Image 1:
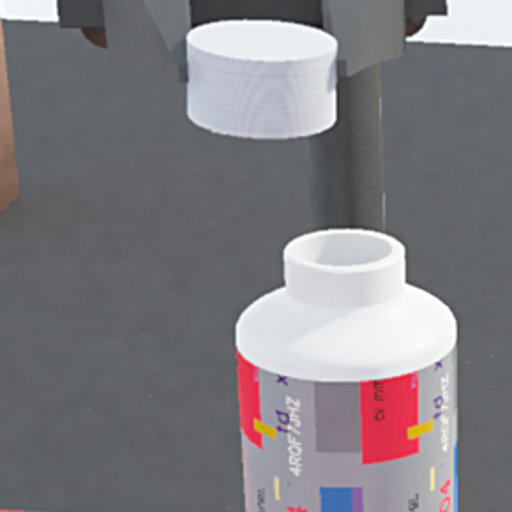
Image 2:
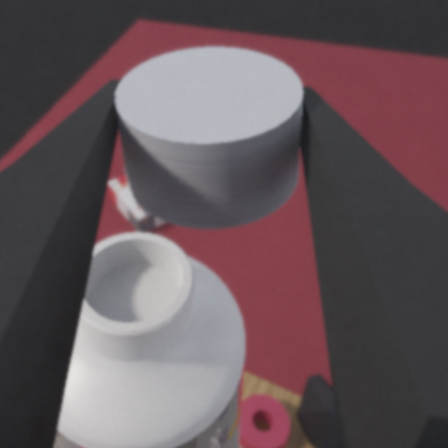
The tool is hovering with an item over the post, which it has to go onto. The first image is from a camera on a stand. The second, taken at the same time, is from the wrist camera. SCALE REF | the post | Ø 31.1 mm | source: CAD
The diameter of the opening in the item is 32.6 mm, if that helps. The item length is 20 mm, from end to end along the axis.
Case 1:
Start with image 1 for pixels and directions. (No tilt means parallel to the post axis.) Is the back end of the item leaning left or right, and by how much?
Right, 3.0°
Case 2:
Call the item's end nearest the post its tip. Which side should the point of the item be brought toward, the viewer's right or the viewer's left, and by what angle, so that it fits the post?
The viewer's right, 3.0°
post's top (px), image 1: (344, 249)
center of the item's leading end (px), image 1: (262, 116)
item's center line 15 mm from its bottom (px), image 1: (262, 59)
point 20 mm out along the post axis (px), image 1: (341, 177)
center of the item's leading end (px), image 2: (211, 168)
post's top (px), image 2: (132, 277)
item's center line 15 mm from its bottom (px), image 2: (208, 109)
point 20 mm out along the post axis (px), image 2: (127, 219)
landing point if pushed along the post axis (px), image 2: (210, 282)
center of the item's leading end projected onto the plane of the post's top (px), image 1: (268, 251)
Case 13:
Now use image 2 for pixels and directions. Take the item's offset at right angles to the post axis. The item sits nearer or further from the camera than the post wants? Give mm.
Nearer, 2.8 mm.
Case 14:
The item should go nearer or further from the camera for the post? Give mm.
Further, 2.8 mm.
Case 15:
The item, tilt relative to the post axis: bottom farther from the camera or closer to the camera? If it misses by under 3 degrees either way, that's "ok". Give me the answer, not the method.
ok
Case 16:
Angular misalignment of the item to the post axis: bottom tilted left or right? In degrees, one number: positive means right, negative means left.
2.9
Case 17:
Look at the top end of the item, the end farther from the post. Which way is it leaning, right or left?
Left
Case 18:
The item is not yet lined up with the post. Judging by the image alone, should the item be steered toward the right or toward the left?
Toward the left
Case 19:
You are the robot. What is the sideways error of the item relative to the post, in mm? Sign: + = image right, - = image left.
+19.3 mm
